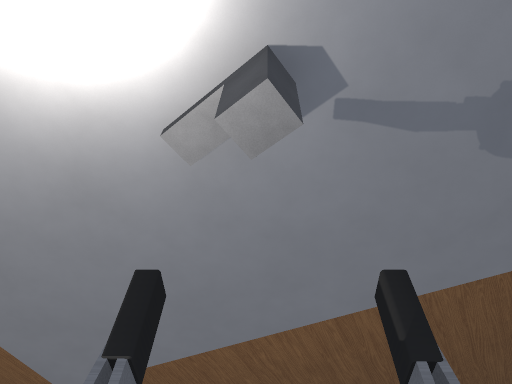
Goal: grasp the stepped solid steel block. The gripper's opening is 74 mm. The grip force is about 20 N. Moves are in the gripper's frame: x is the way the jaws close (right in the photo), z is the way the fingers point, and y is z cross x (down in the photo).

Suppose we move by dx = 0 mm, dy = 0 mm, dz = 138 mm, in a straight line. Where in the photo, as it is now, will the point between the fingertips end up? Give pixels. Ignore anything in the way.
(268, 120)

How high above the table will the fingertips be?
40 mm

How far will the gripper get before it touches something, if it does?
All the way
